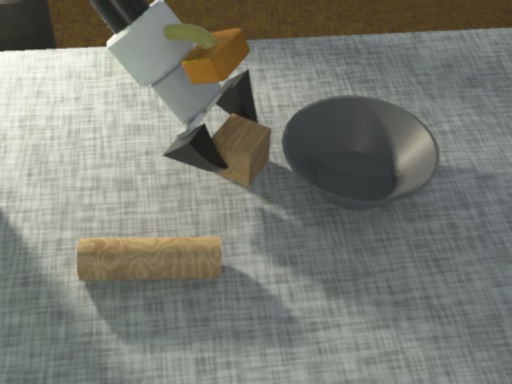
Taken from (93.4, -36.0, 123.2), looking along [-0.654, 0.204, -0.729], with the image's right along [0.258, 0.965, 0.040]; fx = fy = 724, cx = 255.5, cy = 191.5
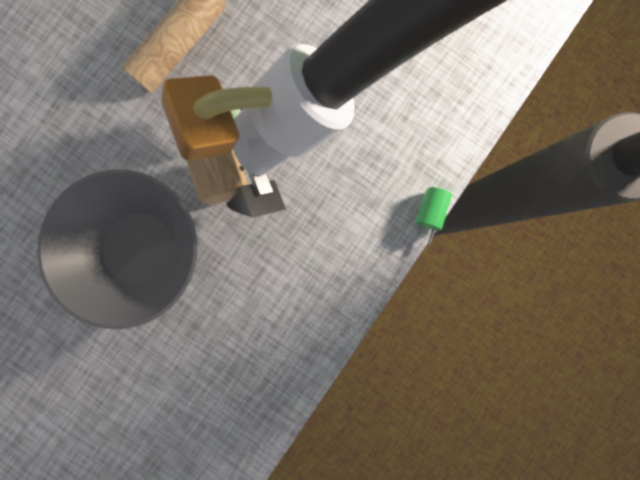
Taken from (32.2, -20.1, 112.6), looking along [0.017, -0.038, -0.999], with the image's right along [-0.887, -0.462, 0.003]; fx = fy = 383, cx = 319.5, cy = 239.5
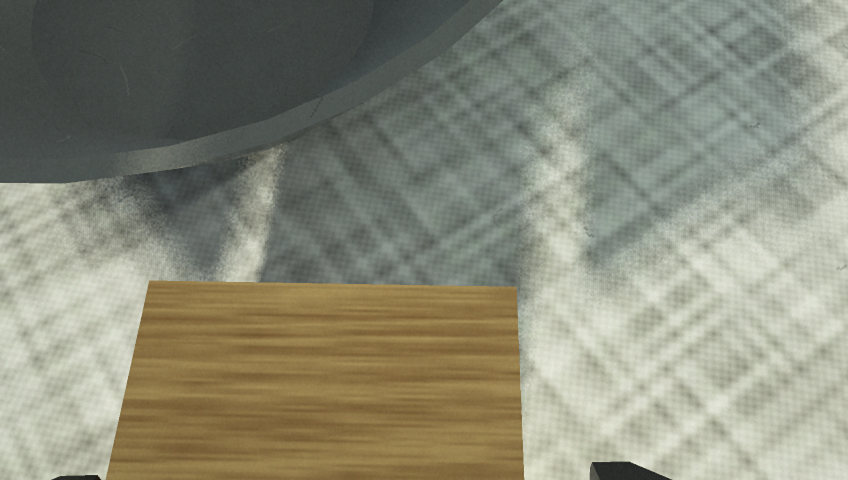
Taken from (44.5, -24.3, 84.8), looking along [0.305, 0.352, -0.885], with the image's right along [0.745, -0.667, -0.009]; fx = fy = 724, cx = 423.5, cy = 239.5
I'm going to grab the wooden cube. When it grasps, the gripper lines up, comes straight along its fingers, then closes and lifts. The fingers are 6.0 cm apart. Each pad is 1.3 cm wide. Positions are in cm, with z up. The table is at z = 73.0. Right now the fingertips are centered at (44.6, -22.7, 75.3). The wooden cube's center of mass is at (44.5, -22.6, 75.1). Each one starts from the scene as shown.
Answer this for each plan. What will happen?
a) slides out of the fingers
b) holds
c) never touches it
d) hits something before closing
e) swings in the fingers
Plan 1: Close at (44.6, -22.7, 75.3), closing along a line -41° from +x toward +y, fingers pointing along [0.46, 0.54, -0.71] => b
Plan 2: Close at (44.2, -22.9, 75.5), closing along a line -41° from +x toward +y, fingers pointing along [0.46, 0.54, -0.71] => b
